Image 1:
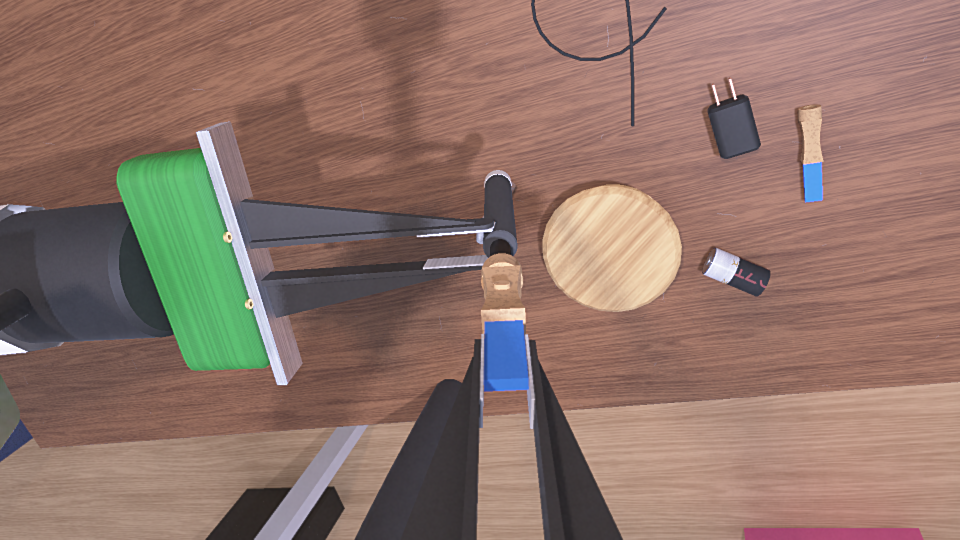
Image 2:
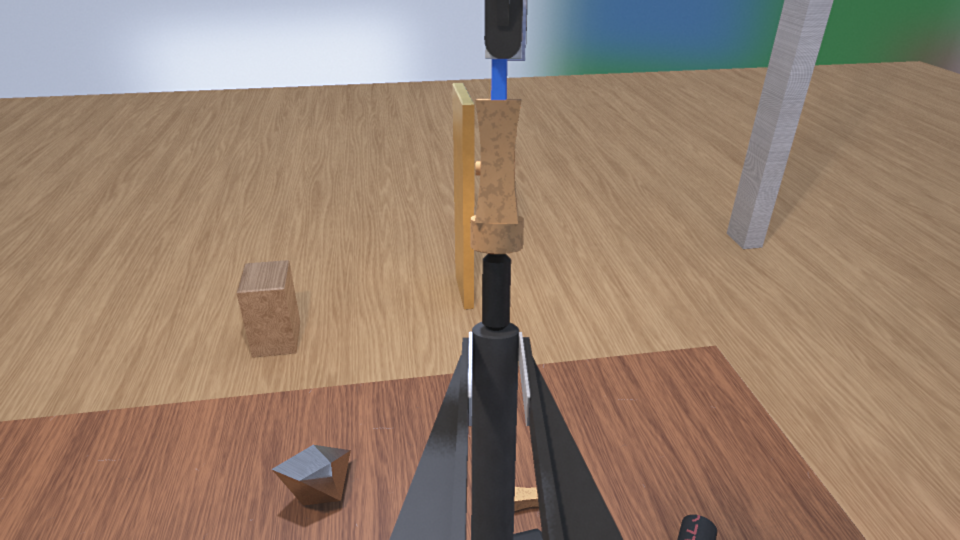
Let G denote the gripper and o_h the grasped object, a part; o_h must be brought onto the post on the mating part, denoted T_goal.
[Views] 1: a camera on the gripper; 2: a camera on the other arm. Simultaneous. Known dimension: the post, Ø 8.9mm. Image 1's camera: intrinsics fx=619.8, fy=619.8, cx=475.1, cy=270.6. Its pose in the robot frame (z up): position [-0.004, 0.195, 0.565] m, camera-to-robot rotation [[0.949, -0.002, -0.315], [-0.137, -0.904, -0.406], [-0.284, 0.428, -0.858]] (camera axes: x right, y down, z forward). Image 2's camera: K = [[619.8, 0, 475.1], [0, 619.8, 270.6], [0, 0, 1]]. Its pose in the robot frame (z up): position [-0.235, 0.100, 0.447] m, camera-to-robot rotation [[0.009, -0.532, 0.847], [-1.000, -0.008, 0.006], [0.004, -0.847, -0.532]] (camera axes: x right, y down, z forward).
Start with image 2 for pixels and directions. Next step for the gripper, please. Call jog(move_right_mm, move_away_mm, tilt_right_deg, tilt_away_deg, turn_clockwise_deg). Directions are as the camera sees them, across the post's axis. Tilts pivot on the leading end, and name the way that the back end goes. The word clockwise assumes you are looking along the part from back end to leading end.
jog(0.1, -0.2, 0, 0, 0)
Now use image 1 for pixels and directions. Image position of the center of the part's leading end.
[501, 271]
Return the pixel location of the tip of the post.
[501, 270]
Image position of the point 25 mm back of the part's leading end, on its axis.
[502, 300]
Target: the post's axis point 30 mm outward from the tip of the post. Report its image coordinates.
[502, 305]
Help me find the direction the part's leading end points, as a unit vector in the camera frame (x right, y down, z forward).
[0.02, -0.41, 0.91]
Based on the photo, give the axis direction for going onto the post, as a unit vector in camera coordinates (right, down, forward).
[0.02, -0.41, 0.91]
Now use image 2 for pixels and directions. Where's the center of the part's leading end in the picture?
[496, 247]
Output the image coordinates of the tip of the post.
[496, 253]
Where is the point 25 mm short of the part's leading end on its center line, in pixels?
[498, 164]
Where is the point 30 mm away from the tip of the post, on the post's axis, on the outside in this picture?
[498, 153]
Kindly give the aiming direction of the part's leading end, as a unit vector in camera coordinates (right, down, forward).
[-0.01, 0.96, 0.29]
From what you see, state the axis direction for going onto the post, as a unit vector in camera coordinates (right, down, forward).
[-0.01, 0.96, 0.29]
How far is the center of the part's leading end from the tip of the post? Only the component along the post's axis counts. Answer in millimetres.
1.8 mm
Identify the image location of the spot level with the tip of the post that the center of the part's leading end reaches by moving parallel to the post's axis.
[496, 253]
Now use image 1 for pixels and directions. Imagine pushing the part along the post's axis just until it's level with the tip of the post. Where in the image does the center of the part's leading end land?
[501, 269]
